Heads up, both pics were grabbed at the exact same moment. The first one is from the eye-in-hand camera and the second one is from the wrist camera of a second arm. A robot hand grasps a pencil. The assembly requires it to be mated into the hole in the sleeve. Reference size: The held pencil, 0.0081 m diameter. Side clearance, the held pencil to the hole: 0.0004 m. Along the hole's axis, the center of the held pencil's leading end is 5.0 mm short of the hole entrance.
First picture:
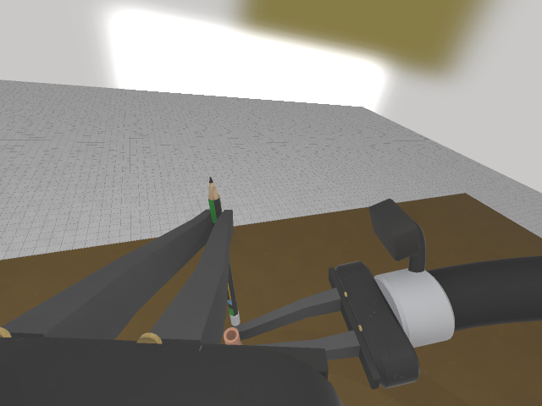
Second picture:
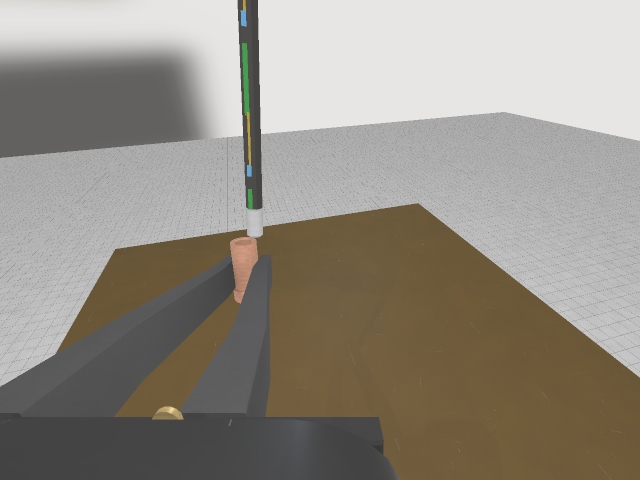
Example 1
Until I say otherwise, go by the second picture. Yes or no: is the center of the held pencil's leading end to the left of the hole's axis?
no
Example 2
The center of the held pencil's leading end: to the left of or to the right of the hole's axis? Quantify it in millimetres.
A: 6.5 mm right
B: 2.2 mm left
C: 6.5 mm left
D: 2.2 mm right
A
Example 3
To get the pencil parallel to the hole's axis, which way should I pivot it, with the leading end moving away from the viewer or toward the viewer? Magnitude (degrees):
1° toward
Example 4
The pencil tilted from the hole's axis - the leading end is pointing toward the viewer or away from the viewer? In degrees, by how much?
1° away
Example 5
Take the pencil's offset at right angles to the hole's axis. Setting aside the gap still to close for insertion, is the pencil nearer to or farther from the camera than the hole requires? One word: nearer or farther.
nearer
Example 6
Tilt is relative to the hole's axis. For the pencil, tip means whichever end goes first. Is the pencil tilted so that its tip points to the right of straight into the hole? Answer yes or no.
no
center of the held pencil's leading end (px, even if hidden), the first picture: (235, 322)
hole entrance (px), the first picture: (231, 334)
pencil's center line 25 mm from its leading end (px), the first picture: (232, 305)
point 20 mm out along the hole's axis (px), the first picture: (228, 323)
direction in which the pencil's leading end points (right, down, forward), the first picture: [0.03, 0.84, 0.53]
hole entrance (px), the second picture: (243, 241)
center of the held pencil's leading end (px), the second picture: (255, 235)
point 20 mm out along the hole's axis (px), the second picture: (238, 205)
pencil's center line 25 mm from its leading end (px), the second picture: (253, 187)
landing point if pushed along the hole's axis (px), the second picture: (256, 244)
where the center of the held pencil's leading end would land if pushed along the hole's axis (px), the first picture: (236, 325)
